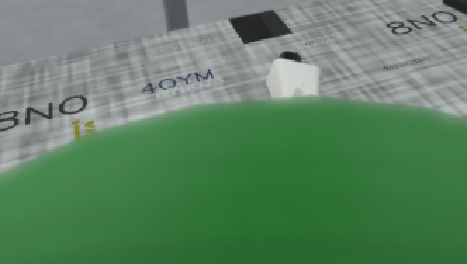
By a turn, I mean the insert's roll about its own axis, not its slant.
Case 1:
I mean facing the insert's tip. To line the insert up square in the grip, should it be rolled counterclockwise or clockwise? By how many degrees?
clockwise, 19 deg

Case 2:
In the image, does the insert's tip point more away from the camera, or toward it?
away

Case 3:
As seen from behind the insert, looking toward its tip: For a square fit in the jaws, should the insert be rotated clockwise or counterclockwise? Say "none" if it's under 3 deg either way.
counterclockwise

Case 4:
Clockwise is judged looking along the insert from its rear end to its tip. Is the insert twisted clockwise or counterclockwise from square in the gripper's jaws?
clockwise

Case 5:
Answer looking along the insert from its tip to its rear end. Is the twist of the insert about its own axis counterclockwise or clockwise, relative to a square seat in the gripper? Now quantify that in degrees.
counterclockwise, 19 deg
